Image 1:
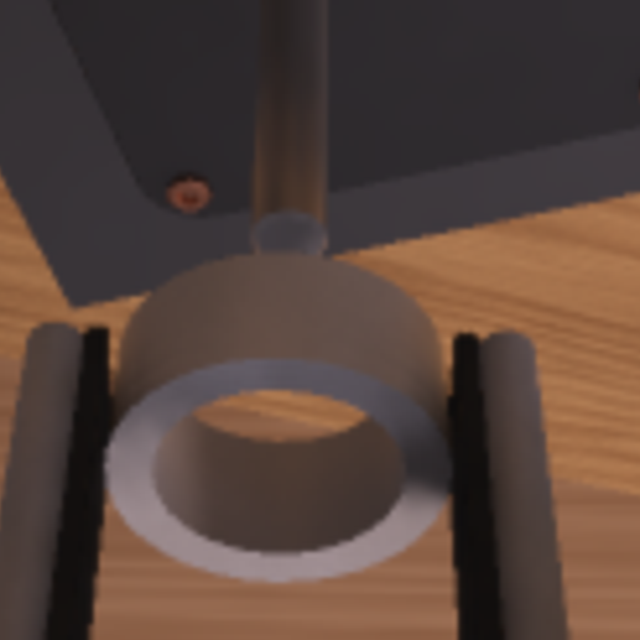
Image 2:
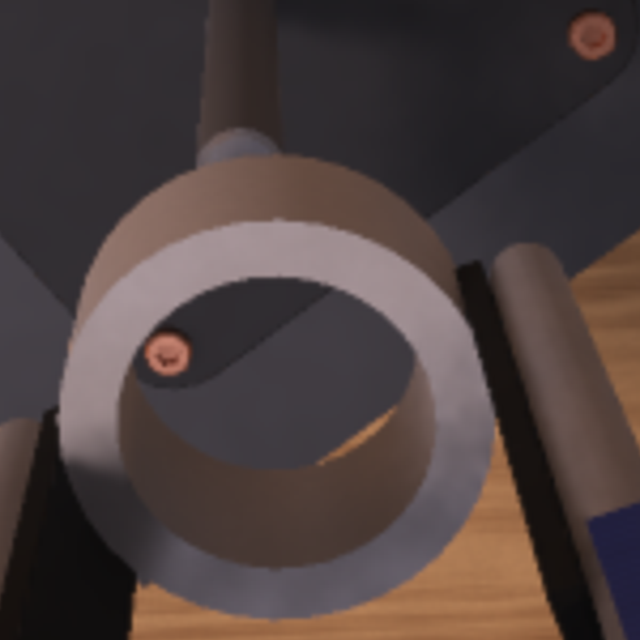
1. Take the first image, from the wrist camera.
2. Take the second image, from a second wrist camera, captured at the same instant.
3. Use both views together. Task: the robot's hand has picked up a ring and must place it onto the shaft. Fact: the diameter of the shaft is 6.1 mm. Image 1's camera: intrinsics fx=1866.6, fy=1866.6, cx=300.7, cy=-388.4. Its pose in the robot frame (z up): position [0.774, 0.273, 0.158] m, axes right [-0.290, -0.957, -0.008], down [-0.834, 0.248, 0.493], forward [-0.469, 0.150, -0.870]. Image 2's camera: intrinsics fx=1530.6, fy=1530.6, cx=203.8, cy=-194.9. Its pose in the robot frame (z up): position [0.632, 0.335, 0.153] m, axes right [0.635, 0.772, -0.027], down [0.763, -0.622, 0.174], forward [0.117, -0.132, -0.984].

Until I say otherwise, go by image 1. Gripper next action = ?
Shift the ring 4 mm away from the camera. Then guide it straight on.

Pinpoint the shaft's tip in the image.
(289, 243)

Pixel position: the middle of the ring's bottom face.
(280, 363)

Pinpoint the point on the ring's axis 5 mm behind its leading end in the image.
(279, 425)

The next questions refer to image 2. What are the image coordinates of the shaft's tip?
(240, 174)

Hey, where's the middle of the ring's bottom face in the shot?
(273, 338)

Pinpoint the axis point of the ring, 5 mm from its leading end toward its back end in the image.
(274, 385)

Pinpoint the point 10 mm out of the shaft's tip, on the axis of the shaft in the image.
(240, 241)

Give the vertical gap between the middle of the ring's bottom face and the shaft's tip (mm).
15 mm

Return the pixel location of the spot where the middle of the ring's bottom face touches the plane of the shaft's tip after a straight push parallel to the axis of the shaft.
(269, 227)

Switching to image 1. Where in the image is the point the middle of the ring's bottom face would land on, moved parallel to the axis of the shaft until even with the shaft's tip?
(284, 204)
